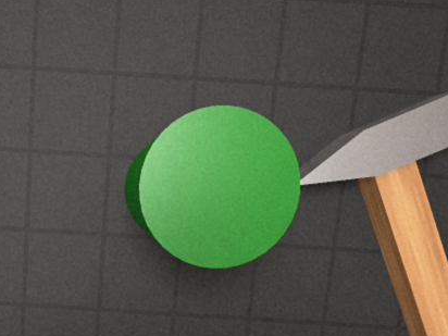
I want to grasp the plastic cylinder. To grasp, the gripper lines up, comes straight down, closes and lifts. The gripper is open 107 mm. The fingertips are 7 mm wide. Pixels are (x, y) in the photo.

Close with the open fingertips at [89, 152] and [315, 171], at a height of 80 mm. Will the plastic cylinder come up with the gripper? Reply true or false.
true
